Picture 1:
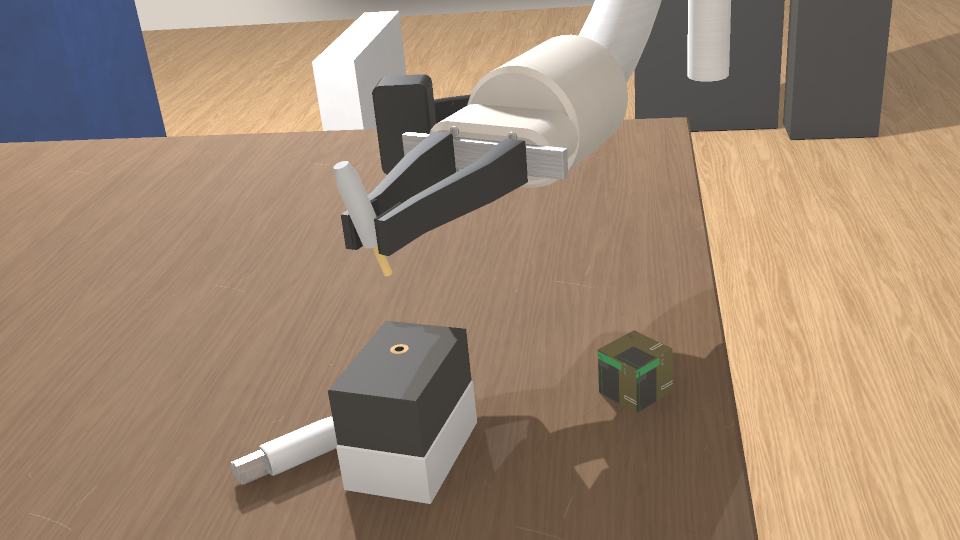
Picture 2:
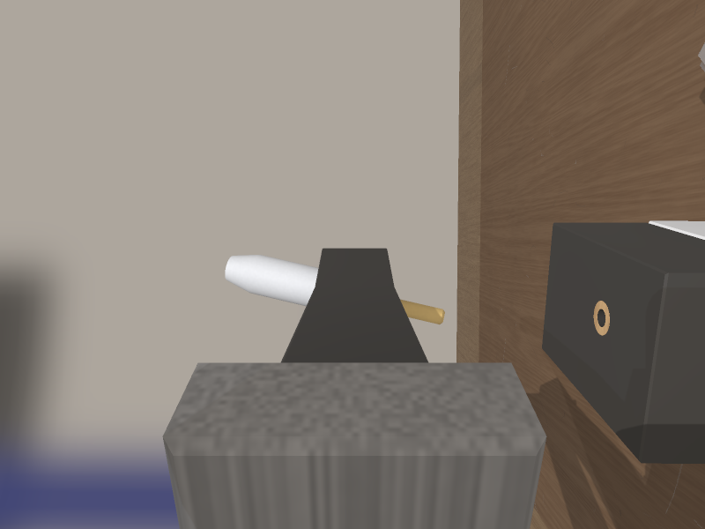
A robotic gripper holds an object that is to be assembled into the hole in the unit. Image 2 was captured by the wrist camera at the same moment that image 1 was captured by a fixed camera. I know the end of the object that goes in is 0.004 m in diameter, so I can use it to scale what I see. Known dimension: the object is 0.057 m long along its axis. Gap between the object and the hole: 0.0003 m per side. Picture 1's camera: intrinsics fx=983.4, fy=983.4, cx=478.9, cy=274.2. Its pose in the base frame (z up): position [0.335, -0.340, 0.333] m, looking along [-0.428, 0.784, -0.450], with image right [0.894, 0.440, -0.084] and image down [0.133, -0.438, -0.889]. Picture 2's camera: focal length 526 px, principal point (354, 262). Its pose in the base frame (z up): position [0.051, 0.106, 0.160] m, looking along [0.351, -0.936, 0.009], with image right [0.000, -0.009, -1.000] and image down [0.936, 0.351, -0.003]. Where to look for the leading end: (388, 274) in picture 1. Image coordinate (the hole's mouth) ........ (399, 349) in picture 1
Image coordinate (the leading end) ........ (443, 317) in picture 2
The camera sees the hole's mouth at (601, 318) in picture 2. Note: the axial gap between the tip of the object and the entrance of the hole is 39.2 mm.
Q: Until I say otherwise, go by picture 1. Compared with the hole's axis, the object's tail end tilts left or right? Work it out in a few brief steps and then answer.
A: Leading end at (388, 274)
50 mm back along its center line: (347, 179)
If it were straight, that would be at (374, 170)
The difference has a component of 27.8 px left
At about 2.38 px/mm, that's 27.8 / 2.38 = 11.7 mm
Its tail end leans asin(11.7 / 50) = 14° that way, so its leading end points right
Answer: Left
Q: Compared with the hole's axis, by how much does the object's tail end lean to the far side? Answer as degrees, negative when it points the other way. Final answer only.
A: -4
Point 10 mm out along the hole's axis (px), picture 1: (396, 330)
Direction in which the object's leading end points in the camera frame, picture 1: [0.30, 0.80, 0.51]
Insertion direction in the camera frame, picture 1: [0.08, 0.89, 0.45]
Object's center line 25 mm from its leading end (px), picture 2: (347, 295)
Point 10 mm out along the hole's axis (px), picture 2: (561, 317)
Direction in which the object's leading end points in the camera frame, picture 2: [0.97, 0.22, -0.12]
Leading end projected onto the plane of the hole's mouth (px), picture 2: (600, 318)
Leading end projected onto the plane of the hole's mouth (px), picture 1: (399, 349)
